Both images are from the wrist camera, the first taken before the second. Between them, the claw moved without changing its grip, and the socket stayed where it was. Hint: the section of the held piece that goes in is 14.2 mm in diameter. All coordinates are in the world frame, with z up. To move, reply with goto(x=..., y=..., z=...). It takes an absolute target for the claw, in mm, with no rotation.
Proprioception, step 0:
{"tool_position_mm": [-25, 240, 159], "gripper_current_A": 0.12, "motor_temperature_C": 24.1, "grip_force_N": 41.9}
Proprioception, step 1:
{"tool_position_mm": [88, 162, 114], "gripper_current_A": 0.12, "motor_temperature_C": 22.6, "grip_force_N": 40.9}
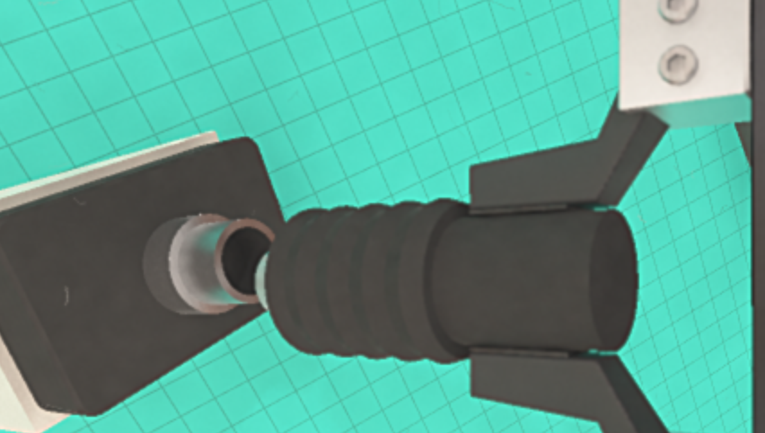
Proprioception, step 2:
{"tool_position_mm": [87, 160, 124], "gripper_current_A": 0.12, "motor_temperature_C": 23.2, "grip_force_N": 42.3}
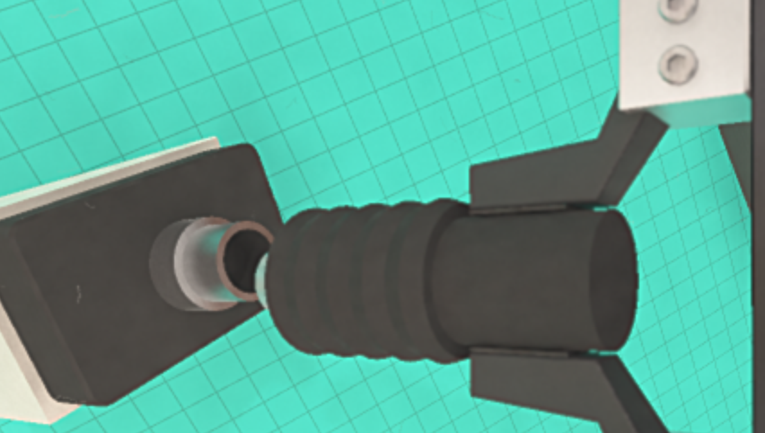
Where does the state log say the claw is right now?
[87, 160, 124]

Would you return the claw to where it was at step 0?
goto(x=-25, y=240, z=159)

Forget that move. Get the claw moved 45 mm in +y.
goto(x=87, y=205, z=124)
